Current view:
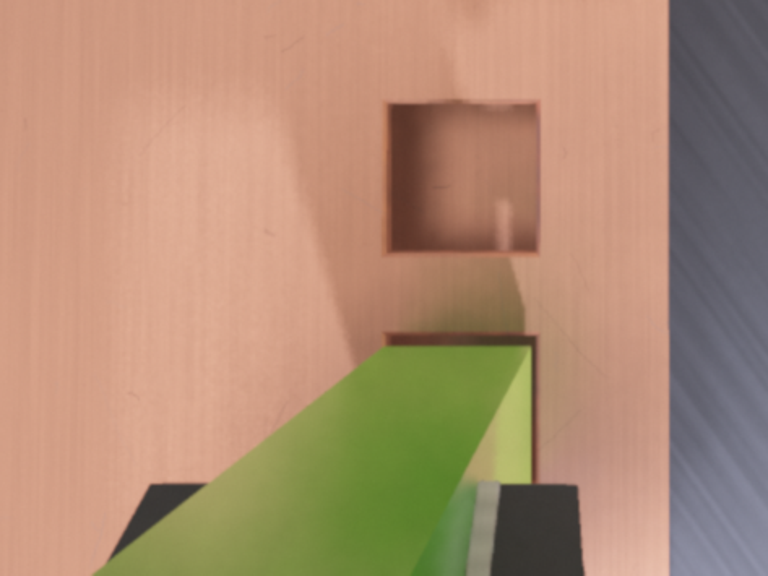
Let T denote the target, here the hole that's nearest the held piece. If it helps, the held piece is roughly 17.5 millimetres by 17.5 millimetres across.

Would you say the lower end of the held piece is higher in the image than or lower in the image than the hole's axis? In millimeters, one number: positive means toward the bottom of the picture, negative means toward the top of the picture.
+0.1
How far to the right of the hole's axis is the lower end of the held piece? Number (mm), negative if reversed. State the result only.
+0.2
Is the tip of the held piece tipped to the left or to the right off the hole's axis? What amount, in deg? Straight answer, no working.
Right, 0.3°
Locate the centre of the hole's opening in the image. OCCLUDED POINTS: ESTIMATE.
(460, 412)
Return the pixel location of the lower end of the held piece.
(457, 420)
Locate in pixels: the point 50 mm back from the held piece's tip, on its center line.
(366, 559)
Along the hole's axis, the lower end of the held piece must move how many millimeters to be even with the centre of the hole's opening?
Hard to tell when looking along the axis: about 0 to 17 mm. A side view would settle it.
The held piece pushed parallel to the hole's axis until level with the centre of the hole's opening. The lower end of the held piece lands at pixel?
(462, 412)
